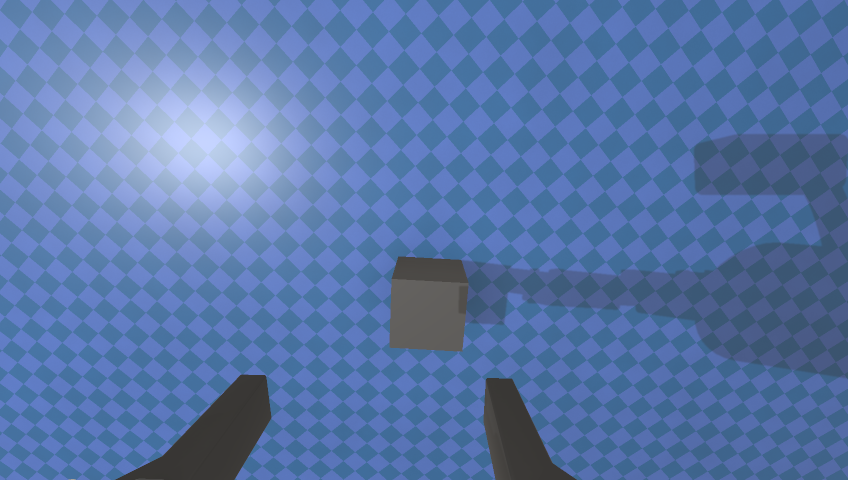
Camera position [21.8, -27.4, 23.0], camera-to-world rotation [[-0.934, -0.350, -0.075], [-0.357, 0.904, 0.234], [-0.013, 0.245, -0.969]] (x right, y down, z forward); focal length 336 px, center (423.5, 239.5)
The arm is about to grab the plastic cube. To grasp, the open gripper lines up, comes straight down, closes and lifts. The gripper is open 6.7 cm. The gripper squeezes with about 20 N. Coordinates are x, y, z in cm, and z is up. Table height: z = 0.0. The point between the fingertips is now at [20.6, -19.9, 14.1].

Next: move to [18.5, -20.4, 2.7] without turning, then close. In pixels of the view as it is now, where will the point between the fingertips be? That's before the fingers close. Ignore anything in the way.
[436, 279]

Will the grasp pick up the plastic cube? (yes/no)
yes

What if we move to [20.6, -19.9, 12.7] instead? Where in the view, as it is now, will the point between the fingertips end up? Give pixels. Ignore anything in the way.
[382, 371]

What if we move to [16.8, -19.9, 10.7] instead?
[474, 369]

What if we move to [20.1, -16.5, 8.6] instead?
[380, 379]

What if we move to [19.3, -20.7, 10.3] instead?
[426, 330]
